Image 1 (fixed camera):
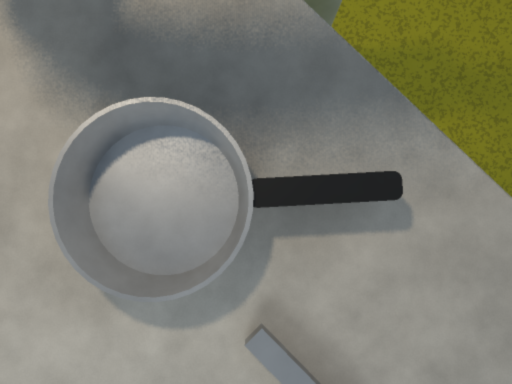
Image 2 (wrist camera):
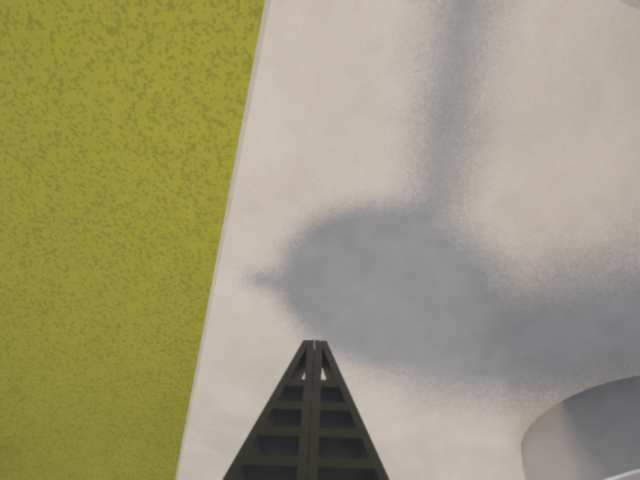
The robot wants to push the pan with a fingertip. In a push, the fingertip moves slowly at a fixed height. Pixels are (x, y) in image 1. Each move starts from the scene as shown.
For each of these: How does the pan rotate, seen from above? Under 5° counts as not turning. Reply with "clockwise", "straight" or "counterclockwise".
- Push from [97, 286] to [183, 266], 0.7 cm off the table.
counterclockwise
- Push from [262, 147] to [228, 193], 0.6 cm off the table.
clockwise
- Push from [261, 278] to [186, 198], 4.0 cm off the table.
counterclockwise
